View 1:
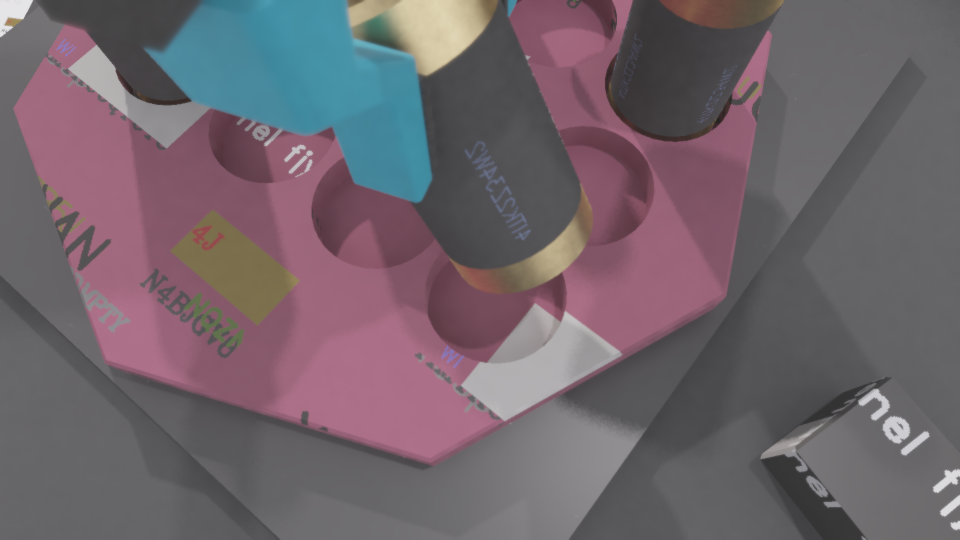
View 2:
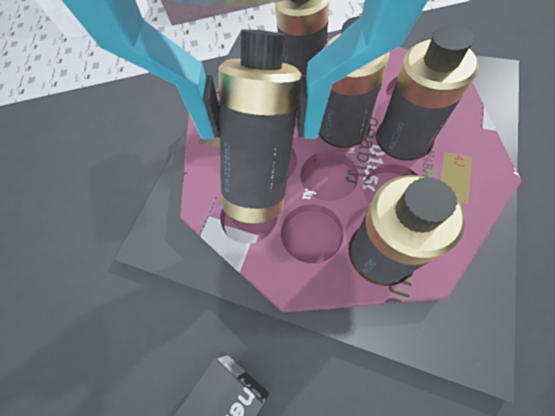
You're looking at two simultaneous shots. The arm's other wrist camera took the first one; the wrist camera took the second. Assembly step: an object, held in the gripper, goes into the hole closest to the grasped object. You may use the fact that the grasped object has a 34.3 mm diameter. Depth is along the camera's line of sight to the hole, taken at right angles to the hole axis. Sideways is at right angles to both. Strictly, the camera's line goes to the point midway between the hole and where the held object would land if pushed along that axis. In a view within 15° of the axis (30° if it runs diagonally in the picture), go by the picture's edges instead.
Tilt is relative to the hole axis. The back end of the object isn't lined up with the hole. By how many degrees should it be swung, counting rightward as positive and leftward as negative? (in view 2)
-23°
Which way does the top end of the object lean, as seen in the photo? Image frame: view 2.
Right
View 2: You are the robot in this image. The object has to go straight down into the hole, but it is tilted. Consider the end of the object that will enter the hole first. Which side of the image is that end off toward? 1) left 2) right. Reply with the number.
1
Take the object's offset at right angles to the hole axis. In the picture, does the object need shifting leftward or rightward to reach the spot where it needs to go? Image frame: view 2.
It needs shifting leftward.
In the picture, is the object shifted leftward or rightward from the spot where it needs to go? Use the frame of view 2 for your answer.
It's shifted rightward.
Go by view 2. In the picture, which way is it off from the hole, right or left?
right
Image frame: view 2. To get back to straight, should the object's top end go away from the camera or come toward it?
Toward
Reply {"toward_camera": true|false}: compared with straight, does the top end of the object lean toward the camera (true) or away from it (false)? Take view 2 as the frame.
{"toward_camera": false}
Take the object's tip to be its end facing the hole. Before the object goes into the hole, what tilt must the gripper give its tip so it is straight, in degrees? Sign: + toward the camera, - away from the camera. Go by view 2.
-23°
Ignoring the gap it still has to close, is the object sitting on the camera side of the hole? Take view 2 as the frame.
Yes
